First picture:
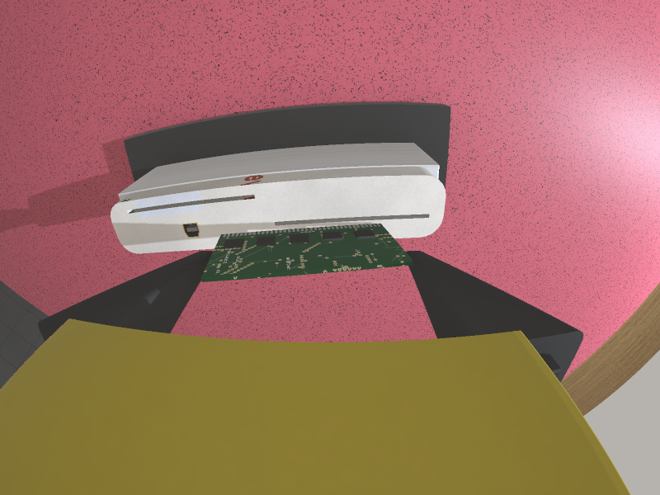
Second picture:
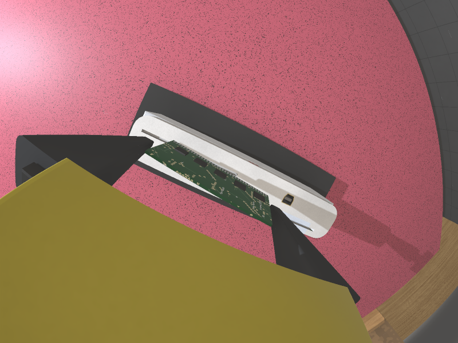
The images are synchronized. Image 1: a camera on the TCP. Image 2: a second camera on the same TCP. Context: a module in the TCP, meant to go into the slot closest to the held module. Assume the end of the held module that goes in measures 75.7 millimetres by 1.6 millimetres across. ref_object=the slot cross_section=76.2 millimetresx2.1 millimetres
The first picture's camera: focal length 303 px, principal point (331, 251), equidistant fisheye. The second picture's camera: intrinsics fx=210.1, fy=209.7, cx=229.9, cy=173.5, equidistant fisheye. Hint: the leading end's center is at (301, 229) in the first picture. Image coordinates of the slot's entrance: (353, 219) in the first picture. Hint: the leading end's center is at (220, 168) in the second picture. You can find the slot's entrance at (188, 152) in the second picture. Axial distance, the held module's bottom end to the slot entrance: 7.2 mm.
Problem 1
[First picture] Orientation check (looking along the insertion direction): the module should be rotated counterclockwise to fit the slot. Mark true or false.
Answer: True
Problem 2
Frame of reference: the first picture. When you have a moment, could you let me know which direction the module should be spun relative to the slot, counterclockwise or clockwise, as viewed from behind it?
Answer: Counterclockwise
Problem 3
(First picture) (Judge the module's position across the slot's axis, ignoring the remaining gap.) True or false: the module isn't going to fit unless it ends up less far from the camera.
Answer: True
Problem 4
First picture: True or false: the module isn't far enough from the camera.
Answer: False
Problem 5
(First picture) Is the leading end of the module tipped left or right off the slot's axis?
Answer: Left
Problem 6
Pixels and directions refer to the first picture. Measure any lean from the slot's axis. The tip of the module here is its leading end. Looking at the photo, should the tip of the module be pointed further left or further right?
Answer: It should be pointed further right.
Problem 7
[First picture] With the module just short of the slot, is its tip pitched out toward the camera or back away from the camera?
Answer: Back away from the camera
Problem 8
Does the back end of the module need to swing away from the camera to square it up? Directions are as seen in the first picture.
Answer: Yes
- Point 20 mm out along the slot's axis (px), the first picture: (356, 240)
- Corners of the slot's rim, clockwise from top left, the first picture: (276, 221), (427, 214), (426, 217), (277, 225)
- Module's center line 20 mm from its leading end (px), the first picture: (304, 247)
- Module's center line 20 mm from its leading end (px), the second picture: (214, 177)
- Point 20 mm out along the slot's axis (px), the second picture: (185, 156)
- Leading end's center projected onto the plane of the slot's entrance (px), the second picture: (219, 166)
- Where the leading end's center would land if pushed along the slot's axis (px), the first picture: (302, 222)
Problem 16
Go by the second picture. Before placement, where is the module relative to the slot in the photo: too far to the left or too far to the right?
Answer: It's too far to the right.
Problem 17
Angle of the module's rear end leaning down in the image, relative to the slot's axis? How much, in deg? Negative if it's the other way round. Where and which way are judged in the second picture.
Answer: 3
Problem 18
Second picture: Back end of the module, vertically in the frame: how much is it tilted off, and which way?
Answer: 3°, down
